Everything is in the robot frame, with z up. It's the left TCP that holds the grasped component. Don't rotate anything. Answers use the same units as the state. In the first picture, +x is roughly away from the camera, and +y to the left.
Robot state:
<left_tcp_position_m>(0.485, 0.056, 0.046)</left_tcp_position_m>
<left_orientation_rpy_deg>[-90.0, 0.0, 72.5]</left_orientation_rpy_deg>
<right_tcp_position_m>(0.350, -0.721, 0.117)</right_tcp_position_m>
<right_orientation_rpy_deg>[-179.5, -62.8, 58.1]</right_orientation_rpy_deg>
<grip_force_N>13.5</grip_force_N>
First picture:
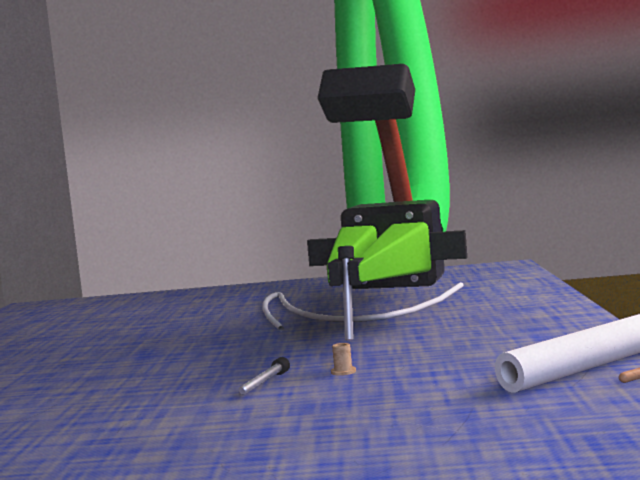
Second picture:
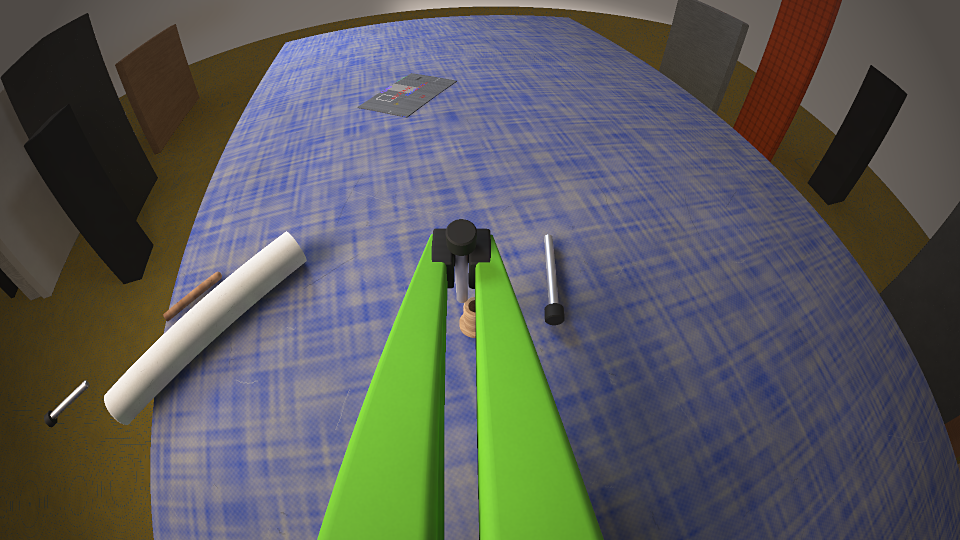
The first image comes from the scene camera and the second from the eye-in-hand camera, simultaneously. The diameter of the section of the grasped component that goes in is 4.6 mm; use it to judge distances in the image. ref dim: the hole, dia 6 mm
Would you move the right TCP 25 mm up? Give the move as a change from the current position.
(0.000, 0.000, 0.025)
